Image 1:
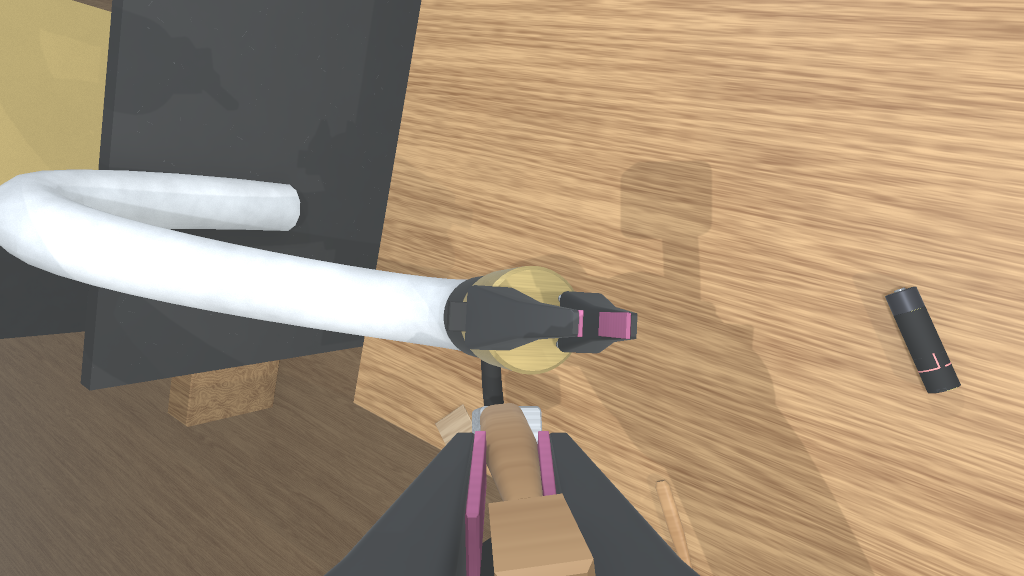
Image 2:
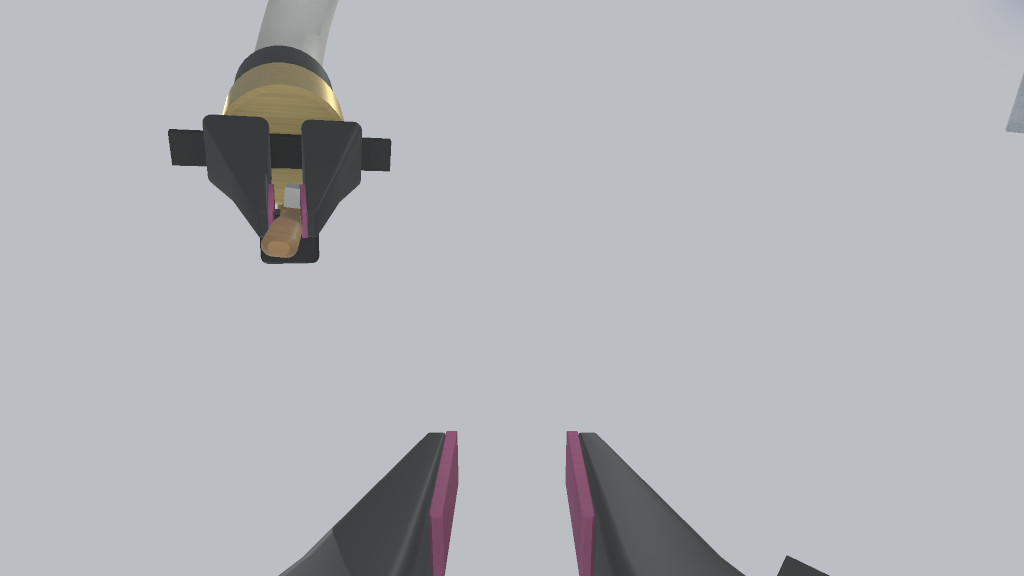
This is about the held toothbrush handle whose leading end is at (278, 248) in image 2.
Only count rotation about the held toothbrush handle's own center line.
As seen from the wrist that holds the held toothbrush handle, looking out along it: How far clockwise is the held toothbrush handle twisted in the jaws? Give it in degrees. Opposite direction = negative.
-6
